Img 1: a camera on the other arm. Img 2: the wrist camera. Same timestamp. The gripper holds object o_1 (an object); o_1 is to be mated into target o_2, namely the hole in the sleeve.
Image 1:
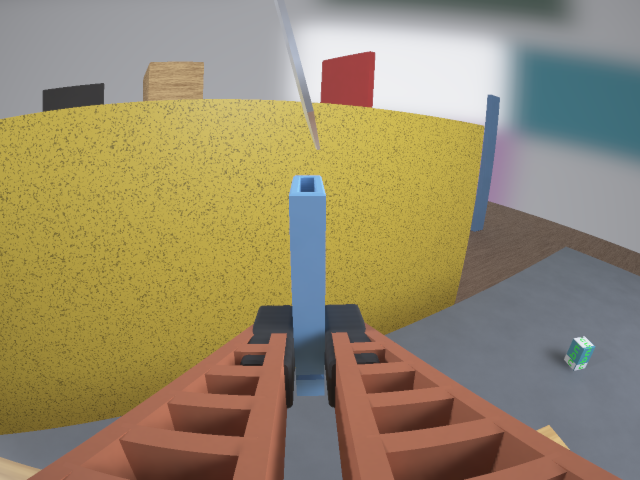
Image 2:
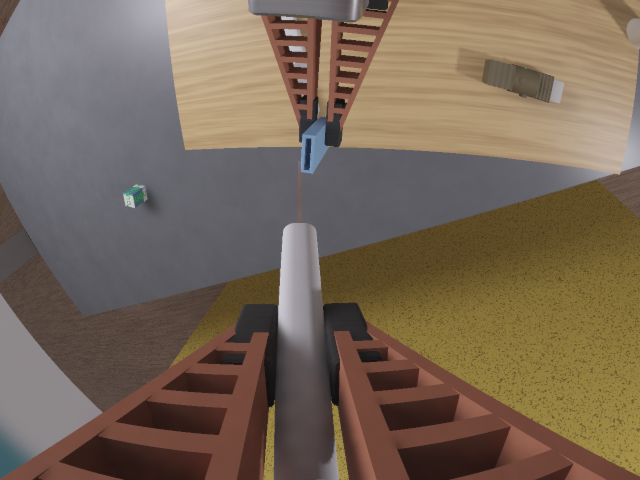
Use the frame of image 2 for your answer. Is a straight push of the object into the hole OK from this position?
No. Tilt the object's back end 14° left, pivoting on its tip. Twist it 2° clockwise, as seen from its back end. Move the object 2.8 mm right and 6.1 mm toward the top of the picture. Then guide it straight in.
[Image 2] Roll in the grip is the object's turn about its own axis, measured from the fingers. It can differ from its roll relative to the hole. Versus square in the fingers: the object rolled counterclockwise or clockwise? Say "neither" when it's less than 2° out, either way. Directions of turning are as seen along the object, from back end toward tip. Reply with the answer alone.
neither
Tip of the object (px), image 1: (317, 149)
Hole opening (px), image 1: (307, 183)
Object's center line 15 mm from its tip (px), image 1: (300, 82)
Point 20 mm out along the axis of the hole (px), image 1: (307, 83)
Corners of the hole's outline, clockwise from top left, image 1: (300, 176), (313, 176), (315, 191), (298, 191)
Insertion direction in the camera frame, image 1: [0.00, 0.94, 0.33]
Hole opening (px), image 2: (307, 154)
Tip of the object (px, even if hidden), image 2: (299, 170)
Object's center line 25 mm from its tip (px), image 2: (299, 191)
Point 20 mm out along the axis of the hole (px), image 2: (297, 167)
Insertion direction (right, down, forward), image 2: [0.18, -0.51, 0.84]
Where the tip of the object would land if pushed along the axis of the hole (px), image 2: (302, 165)
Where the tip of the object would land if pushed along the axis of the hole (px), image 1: (317, 177)
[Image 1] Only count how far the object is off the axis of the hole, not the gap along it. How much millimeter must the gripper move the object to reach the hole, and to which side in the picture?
2.2 mm to the left
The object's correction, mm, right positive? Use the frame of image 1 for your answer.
-2.2 mm
